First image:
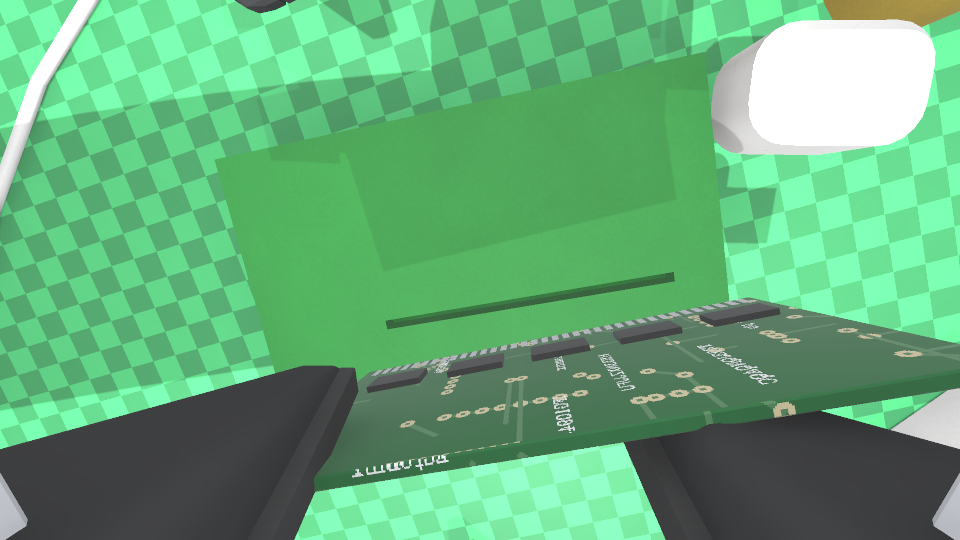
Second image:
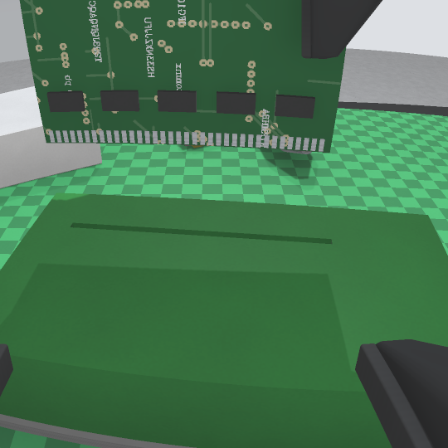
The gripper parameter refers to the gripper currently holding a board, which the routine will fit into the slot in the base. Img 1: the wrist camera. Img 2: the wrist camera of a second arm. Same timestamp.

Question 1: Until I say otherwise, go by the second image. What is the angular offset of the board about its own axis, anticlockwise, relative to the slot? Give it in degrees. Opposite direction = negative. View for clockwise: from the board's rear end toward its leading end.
3

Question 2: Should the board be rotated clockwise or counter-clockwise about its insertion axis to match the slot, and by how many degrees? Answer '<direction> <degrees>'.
clockwise 3

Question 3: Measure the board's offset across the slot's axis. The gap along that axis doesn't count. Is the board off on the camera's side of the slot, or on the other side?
the other side

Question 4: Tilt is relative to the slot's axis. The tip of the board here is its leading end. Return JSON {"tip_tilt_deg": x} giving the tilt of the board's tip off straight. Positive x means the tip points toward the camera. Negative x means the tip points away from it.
{"tip_tilt_deg": -7}

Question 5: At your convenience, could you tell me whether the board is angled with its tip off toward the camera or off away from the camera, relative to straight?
Away

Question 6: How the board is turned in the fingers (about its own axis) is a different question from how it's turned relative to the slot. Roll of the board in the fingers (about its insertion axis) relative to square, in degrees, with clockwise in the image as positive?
-13°

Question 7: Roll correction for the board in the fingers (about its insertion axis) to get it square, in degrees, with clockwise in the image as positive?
13°

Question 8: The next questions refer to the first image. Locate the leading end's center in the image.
(548, 340)

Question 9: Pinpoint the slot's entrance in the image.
(525, 301)

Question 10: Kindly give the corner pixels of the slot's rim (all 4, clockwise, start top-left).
(388, 320), (670, 272), (671, 281), (390, 328)

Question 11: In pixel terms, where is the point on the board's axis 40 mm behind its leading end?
(572, 434)

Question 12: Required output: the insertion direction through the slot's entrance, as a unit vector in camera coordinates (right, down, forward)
[0.07, -0.17, 0.98]

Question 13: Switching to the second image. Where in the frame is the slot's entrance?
(197, 232)

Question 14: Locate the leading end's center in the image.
(184, 143)

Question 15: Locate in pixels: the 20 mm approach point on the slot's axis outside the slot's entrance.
(196, 168)

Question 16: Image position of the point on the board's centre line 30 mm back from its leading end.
(180, 30)

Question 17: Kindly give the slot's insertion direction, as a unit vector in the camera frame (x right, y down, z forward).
[0.03, 0.82, 0.57]

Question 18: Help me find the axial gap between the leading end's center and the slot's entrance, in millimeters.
26.0 mm

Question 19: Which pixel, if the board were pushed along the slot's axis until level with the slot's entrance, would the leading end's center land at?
(186, 228)

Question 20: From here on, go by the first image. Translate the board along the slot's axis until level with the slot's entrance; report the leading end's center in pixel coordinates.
(538, 306)
